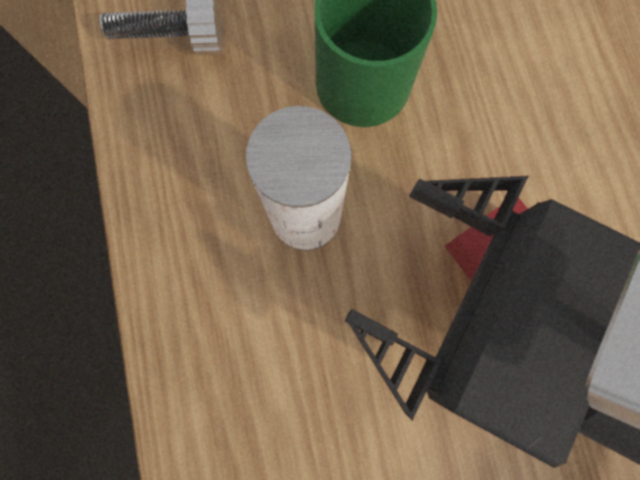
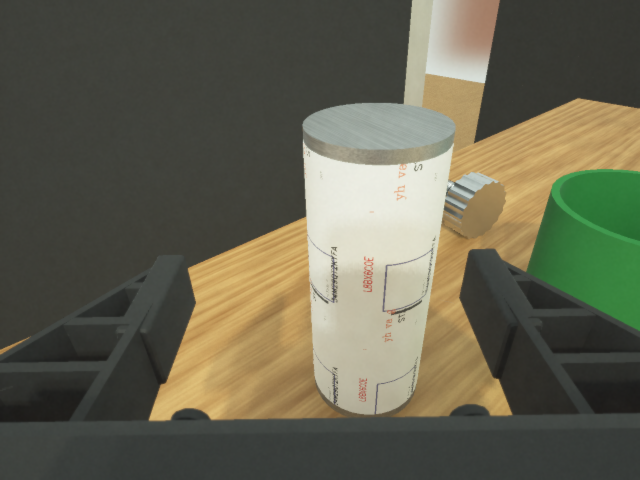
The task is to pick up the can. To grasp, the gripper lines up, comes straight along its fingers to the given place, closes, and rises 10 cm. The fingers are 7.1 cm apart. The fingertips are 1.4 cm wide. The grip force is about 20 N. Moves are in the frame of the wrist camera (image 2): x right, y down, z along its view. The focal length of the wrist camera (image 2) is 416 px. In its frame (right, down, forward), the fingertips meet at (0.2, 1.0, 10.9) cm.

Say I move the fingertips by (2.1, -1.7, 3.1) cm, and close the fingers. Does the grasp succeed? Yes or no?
No
